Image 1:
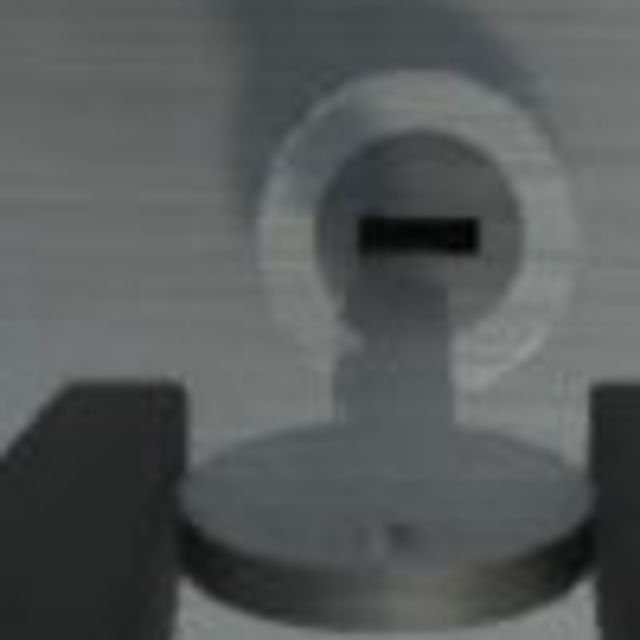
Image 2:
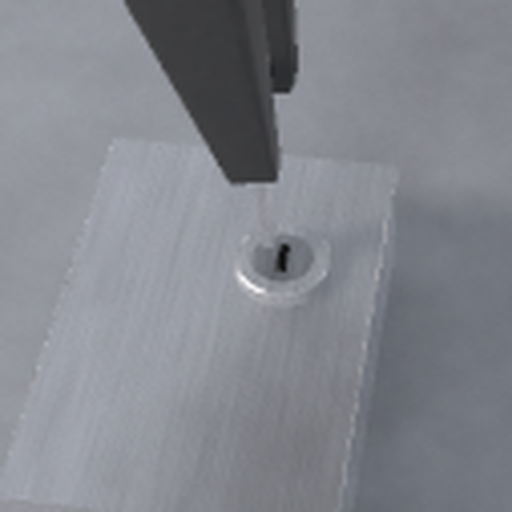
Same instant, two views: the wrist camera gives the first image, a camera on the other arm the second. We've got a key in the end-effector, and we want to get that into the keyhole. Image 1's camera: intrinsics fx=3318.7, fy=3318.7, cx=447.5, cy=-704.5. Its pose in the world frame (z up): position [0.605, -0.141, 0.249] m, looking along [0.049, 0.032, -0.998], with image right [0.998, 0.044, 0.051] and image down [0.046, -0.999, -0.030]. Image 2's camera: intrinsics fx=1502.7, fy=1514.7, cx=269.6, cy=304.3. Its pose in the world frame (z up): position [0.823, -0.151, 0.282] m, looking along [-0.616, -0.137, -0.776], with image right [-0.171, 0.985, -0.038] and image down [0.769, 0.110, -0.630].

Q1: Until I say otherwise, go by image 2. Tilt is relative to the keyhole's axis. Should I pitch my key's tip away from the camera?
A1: Yes.
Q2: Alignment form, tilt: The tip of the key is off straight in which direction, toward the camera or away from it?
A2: The tip is off straight by 2° toward the camera.
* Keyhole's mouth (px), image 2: (282, 257)
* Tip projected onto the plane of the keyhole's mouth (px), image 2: (270, 249)
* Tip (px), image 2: (269, 244)
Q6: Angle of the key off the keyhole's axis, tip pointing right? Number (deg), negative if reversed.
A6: 1
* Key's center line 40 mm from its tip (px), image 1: (386, 529)
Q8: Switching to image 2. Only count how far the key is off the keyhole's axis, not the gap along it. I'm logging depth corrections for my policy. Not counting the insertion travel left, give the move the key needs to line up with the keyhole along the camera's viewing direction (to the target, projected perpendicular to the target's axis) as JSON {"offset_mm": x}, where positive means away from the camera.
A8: {"offset_mm": -2.5}
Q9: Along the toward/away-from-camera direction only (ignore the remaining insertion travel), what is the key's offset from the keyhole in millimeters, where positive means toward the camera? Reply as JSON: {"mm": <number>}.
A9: {"mm": -2.5}
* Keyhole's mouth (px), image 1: (419, 235)
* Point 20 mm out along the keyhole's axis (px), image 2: (279, 193)
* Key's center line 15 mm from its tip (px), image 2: (265, 193)
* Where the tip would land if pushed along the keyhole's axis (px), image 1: (387, 283)
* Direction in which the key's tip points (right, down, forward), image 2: [0.06, 0.66, 0.75]
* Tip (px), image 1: (388, 291)
